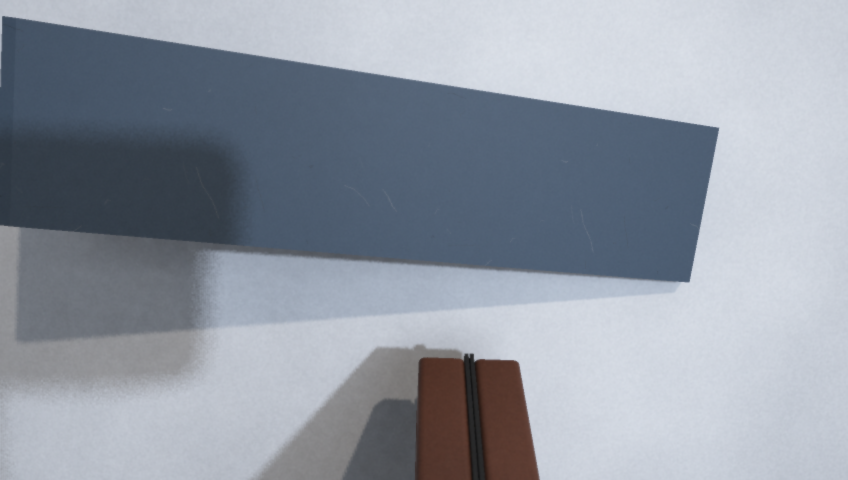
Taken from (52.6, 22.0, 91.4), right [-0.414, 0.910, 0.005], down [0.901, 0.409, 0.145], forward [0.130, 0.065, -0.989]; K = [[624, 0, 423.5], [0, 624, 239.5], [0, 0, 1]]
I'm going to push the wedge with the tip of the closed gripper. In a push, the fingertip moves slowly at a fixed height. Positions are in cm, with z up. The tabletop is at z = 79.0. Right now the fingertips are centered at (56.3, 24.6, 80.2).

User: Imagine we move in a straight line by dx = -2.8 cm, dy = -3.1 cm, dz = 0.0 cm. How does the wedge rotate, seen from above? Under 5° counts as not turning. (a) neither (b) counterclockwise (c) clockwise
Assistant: b
